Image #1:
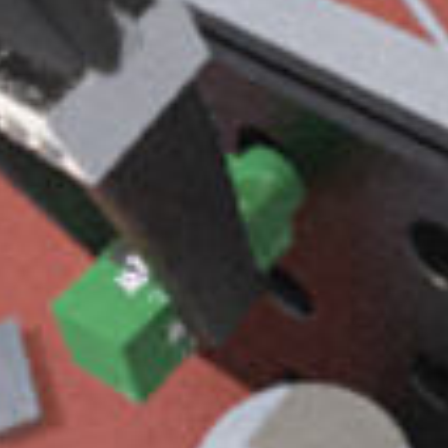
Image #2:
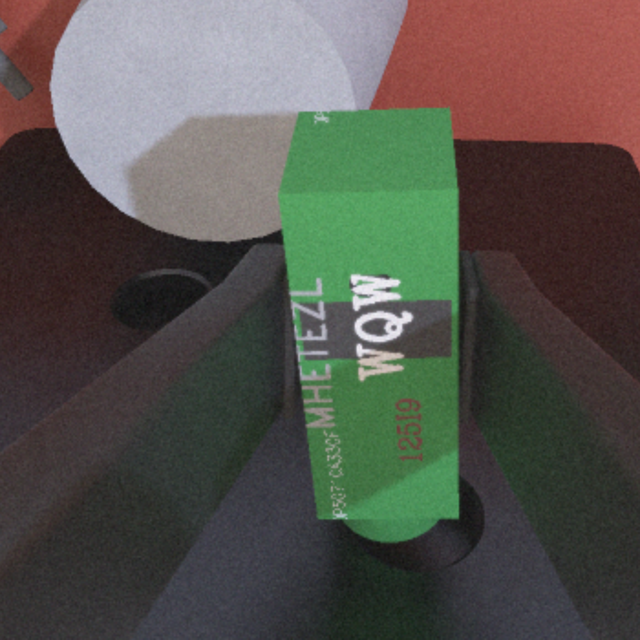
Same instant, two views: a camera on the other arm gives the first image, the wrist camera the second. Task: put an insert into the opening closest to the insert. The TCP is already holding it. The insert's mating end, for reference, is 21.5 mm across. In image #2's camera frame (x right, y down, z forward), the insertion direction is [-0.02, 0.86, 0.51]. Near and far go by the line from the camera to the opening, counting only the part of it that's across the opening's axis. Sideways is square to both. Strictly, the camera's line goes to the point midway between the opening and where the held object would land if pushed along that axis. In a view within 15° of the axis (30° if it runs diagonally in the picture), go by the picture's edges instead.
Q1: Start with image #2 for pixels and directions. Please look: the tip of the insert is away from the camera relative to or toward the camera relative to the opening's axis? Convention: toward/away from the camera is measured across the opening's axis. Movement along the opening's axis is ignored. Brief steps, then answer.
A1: Image #2: tip at [391, 495], opening at [416, 513]
Image #1: tip at [275, 176], opening at [266, 160]
Let g be the gap along the axis, d the offset away from image #2's camera, and s the offset to the right in image #2
s ≈ -4.8 mm
In image #2 it looks 2.7 mm out along the axis: 0.64 g + 0.77 d + 0.02 s = 2.7
In image #1 it looks 1.2 mm out along the axis: 0.88 g + 0.39 d + 0.28 s = 1.2
Solving: g = 2.0 mm, d = 1.9 mm
=> away

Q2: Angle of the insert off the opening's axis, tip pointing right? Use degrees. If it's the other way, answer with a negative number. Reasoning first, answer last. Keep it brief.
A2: Tip at [391, 495]
50 mm back along its center line: [378, 275]
If it were straight, that would be at [398, 275]
The difference has a component of 20.2 px left
At about 6.4 px/mm, that's 20.2 / 6.4 = 3.2 mm
Its rear end leans asin(3.2 / 50) = 4° that way, so its tip points right
=> 4
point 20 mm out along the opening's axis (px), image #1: [219, 201]
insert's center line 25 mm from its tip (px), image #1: [220, 232]
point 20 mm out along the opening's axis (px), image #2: [421, 434]
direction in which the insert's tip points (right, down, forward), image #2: [0.04, 0.86, 0.51]
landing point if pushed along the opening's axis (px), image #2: [391, 503]
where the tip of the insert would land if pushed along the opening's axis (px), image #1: [279, 172]
